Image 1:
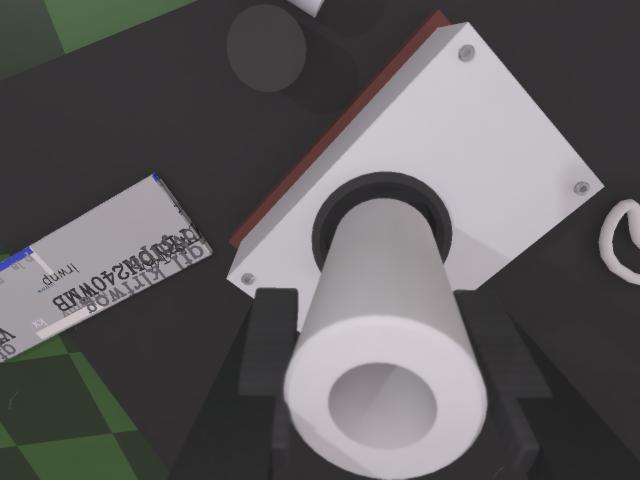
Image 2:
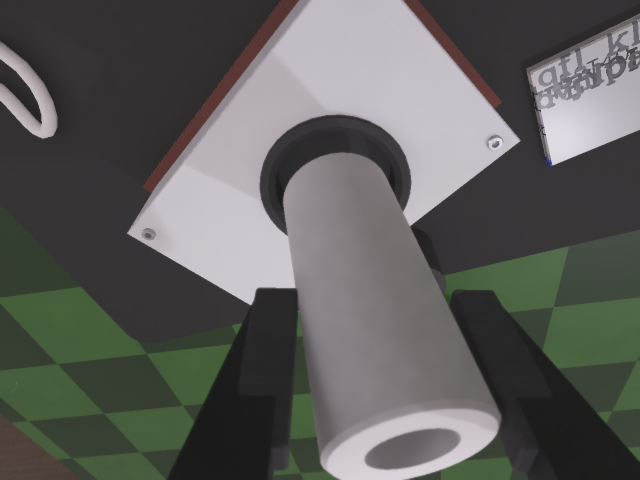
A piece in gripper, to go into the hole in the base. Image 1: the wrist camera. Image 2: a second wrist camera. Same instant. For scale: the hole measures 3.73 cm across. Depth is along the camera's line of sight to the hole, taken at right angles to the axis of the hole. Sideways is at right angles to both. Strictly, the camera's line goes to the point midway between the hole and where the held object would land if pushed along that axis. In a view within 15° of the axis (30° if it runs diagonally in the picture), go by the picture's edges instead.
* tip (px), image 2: [336, 199]
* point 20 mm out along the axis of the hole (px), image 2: [337, 229]

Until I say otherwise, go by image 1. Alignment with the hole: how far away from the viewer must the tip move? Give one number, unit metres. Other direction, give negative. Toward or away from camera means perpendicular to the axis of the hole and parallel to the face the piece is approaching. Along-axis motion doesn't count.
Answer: 0.000

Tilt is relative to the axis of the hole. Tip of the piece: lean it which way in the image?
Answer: Left

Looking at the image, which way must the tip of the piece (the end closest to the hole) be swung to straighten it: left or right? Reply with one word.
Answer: left
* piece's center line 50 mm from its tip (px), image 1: [382, 330]
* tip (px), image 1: [382, 246]

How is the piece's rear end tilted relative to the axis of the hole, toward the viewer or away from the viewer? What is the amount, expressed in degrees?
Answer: toward, 8°
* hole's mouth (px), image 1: [381, 241]
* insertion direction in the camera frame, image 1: [0.00, -0.42, 0.91]
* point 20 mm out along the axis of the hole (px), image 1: [391, 271]
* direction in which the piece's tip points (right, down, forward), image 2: [-0.15, -0.67, 0.73]
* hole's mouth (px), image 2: [335, 191]
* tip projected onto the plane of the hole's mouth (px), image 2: [335, 192]
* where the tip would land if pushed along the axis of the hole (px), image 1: [381, 241]

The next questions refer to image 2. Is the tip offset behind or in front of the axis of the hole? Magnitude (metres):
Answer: 0.000 m
